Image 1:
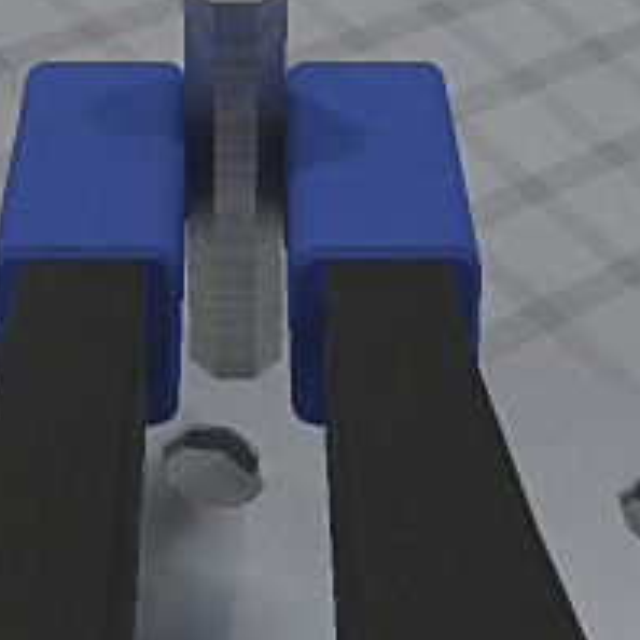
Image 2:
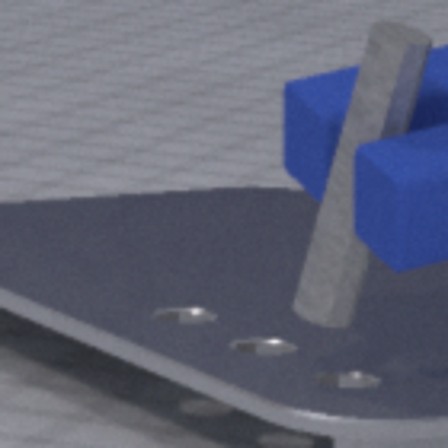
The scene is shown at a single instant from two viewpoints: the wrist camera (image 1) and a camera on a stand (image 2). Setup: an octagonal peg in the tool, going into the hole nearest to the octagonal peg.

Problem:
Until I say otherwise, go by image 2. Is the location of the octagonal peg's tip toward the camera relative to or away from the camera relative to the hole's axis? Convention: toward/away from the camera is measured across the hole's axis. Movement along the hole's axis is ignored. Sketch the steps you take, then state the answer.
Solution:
Image 2: lower end at (322, 314), hole at (346, 379)
Image 1: lower end at (235, 343), hole at (213, 465)
Let g be the gap along the axis, d the offset away from image 2's camera, and s the offset to the right in image 2
s ≈ -3.2 mm
In image 2 it looks 7.2 mm out along the axis: 0.97 g + 0.23 d = 7.2
In image 1 it looks -1.3 mm across the axis (right is positive): 0.96 d - 0.29 s = -1.3
Solving: g = 8.0 mm, d = -2.3 mm
Answer: Toward

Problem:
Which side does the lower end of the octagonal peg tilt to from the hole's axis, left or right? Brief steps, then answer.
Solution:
Lower end at (322, 314)
30 mm back along its center line: (392, 69)
If it were straight, that would be at (337, 50)
The difference has a component of 55.5 px right
At about 9.11 px/mm, that's 55.5 / 9.11 = 6.1 mm
Its upper end leans asin(6.1 / 30) = 12° that way, so its lower end points left
Answer: Left

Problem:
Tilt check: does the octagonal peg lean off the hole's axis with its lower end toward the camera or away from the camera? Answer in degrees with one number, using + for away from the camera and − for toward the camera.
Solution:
9

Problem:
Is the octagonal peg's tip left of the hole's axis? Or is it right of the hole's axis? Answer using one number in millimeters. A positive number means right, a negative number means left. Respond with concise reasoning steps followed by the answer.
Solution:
Lower end at (322, 314), hole at (346, 379)
Gap along the axis ≈ 8.0 mm
Pushed straight in, it lands at (318, 382)
Its miss has a component of 27.7 px left
Scale that way ≈ 8.77 px/mm
Offset = 27.7 / 8.77 = 3.2 mm
Answer: -3.2
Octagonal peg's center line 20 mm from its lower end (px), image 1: (235, 135)
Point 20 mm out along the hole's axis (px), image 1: (284, 253)
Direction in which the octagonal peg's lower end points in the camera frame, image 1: [0.00, 0.83, 0.56]
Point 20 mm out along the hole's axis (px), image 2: (356, 207)
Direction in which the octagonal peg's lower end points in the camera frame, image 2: [-0.26, 0.85, 0.45]
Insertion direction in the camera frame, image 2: [-0.06, 0.95, 0.32]
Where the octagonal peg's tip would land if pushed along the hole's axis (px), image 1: (208, 424)

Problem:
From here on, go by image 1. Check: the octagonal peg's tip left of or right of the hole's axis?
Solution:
Left

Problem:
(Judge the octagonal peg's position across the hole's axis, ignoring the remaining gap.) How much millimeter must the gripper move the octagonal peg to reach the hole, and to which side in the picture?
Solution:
1.2 mm to the right
